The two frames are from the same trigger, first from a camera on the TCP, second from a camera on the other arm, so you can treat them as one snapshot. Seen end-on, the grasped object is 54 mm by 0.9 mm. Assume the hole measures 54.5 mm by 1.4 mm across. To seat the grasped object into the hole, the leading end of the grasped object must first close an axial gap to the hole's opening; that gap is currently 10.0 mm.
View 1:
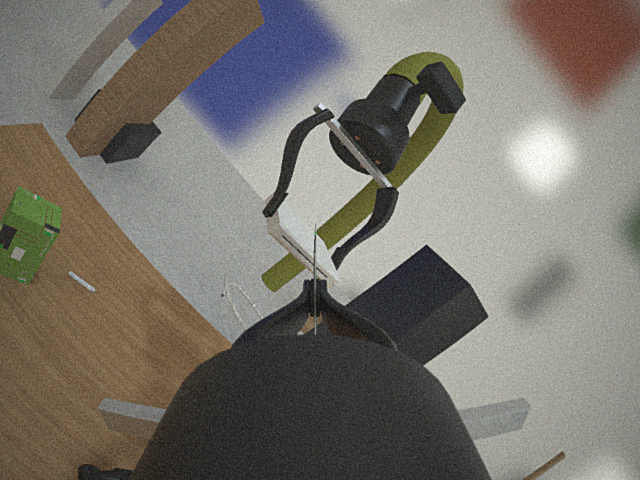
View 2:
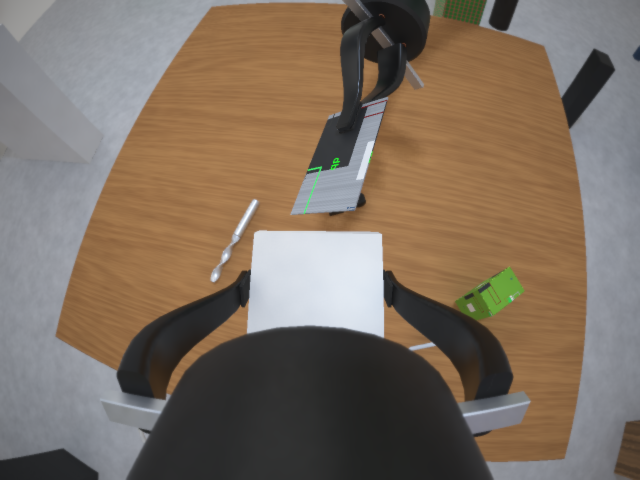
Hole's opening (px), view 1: (305, 258)
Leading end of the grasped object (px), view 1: (315, 257)
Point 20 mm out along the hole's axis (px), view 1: (309, 271)
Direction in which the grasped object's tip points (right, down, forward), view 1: [-0.01, -0.23, 0.97]
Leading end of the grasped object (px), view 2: (319, 212)
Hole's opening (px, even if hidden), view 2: (319, 233)
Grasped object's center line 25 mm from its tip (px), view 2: (331, 177)
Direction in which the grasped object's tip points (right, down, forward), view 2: [-0.31, 0.91, -0.28]
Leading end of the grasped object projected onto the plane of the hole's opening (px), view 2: (319, 228)
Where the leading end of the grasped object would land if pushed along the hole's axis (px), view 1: (313, 251)

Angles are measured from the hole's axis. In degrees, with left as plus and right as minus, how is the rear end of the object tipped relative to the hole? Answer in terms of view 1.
+6°

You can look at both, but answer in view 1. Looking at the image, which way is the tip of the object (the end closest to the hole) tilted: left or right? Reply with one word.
right

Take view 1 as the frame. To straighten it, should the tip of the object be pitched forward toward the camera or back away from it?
The tip should be pitched forward toward the camera.

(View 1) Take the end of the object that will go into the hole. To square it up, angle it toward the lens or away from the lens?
Toward the lens

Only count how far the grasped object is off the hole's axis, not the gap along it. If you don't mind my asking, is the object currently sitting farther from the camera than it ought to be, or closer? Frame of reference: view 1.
closer

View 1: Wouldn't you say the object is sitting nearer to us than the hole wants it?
Yes

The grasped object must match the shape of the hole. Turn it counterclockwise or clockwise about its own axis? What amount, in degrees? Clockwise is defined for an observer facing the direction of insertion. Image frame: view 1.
Counterclockwise, 41°

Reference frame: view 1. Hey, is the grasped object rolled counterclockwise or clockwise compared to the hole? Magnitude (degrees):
Clockwise, 41°

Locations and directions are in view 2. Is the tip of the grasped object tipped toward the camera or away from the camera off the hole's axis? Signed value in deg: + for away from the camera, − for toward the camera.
+1

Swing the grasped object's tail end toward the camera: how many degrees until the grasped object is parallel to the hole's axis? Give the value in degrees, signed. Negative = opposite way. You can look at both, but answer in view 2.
-1
